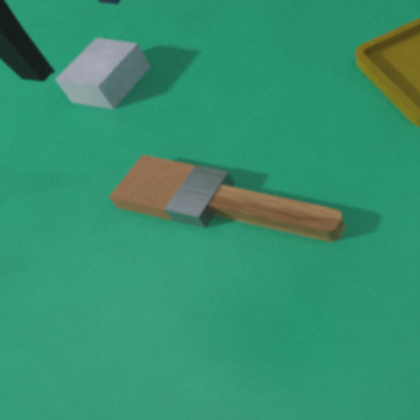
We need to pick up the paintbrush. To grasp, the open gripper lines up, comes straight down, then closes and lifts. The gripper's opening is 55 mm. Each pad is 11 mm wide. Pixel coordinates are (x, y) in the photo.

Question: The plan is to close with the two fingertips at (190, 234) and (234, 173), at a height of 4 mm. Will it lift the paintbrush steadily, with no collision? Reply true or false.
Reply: true
